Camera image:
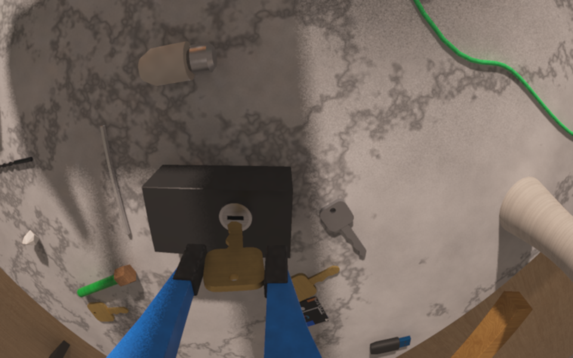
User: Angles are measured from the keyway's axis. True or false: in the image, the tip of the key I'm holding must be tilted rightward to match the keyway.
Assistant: True
